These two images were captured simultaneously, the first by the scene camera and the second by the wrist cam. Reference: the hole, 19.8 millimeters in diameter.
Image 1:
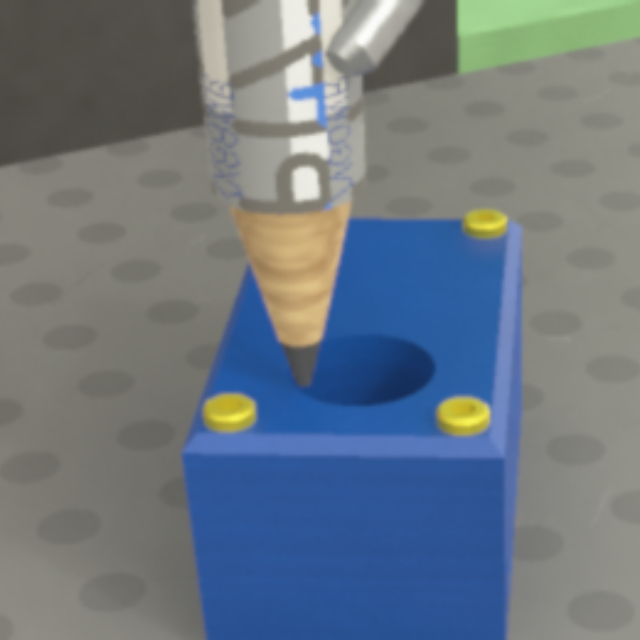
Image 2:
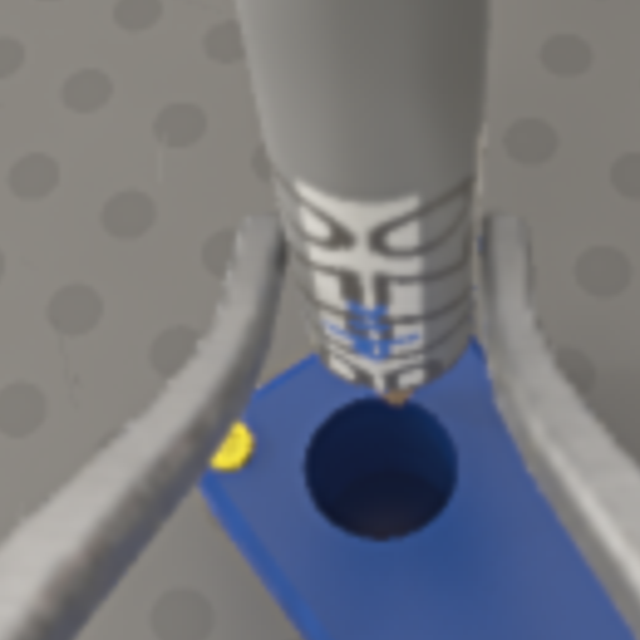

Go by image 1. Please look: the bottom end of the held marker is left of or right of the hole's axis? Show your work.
Bottom at x=303, y=382, hole at x=362, y=369
Gap along the axis ≈ 1.2 mm
Pushed straight in, it lands at x=304, y=390
Its miss has a component of 59.4 px left
Scale that way ≈ 7.54 px/mm
Offset = 59.4 / 7.54 = 7.9 mm
Final answer: left

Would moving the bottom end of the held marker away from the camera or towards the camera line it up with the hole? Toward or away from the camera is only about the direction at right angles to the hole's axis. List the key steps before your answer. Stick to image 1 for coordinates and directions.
Image 1: bottom at x=303, y=382, hole at x=362, y=369
Image 2: bottom at x=398, y=398, hole at x=381, y=466
Let g be the gap along the axis, d the offset away from image 1's camera, and s the offset to the right in image 1
s ≈ -7.9 mm
In image 1 it looks -1.4 mm out along the axis: 0.88 g + 0.48 d + 0.01 s = -1.4
In image 2 it looks 8.5 mm out along the axis: 0.31 g - 0.76 d - 0.57 s = 8.5
Solving: g = 1.1 mm, d = -4.8 mm
Final answer: away

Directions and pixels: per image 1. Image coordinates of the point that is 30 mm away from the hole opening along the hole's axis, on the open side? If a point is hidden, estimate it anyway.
x=349, y=157

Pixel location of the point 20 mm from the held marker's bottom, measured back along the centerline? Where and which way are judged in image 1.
x=293, y=241

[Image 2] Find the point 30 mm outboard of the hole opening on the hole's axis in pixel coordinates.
x=369, y=381

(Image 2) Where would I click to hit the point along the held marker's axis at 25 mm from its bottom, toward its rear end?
x=391, y=323

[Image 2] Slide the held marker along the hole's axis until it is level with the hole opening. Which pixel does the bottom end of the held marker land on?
x=398, y=401

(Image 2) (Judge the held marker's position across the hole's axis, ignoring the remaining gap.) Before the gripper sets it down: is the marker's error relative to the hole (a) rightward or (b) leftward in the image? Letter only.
a

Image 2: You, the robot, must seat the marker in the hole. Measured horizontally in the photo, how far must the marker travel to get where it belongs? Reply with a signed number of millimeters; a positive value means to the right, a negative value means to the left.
-3.1 mm
